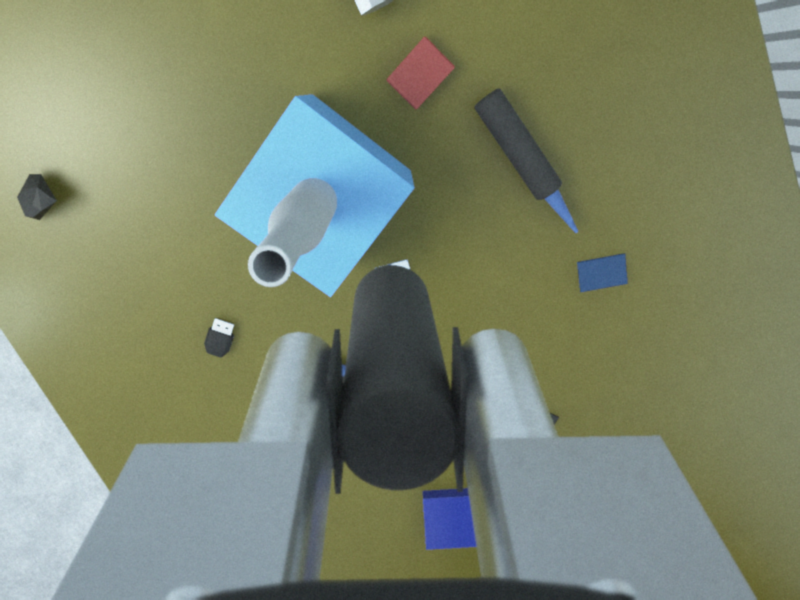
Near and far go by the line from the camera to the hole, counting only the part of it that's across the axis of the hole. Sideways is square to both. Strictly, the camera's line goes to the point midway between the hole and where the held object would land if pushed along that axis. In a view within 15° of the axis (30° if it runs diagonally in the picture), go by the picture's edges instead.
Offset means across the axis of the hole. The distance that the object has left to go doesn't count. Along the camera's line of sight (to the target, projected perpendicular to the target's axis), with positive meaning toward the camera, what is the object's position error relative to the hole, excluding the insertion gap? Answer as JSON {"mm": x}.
{"mm": 21.7}
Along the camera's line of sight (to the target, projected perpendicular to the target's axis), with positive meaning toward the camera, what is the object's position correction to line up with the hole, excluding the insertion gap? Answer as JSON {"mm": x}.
{"mm": -21.7}
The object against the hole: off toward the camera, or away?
toward the camera
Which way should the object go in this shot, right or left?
It should go left.
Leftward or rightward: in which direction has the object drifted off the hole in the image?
Rightward
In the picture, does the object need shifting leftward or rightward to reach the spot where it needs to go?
It needs shifting leftward.
